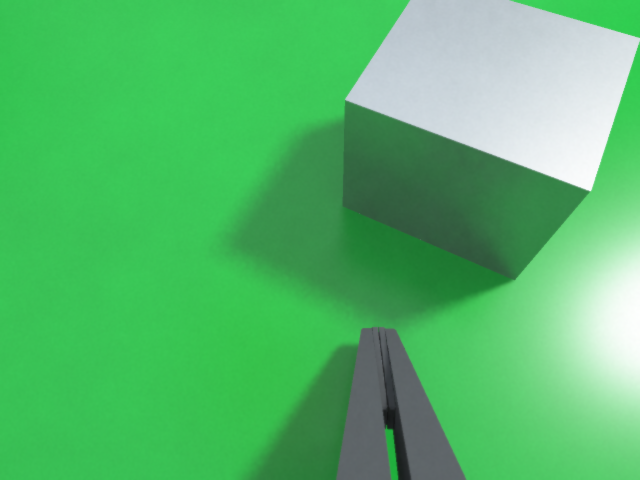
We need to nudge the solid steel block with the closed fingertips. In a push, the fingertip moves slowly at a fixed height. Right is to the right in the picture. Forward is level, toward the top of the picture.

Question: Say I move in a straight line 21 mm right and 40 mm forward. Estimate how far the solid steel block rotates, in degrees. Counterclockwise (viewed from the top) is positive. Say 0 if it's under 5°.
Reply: 0
